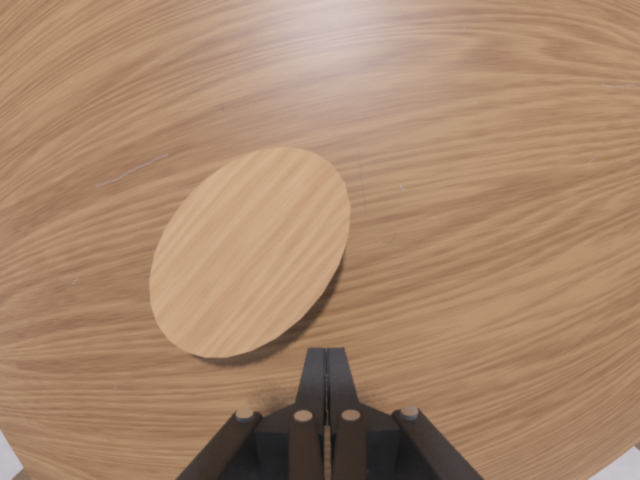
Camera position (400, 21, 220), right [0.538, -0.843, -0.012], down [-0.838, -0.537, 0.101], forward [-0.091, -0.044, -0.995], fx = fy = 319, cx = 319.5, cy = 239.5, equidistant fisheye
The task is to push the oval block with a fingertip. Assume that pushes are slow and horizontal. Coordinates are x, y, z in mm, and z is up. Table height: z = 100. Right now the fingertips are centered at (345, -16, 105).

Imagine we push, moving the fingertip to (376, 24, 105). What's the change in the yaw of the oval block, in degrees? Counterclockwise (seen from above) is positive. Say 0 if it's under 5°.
24
